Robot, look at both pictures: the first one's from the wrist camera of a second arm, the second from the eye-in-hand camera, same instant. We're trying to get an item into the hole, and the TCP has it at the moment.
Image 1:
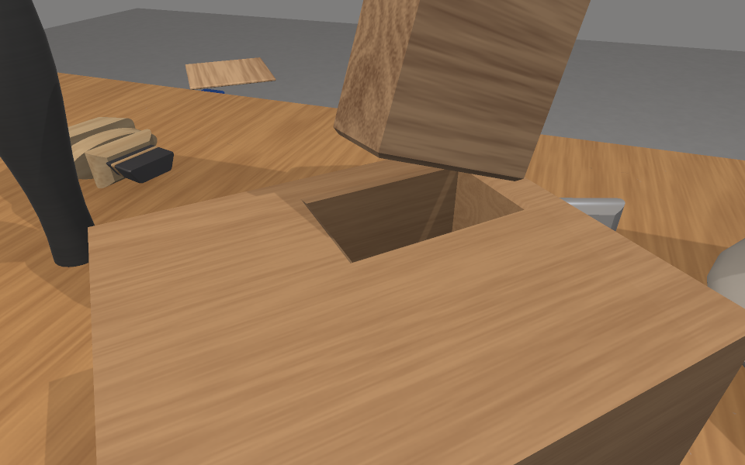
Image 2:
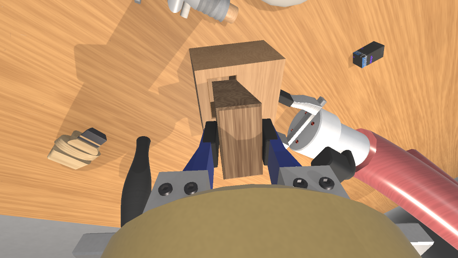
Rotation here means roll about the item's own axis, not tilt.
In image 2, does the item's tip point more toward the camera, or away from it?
away

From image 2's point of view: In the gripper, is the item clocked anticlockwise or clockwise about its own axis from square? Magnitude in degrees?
2° anticlockwise

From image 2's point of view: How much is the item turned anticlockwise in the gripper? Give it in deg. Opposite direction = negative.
2
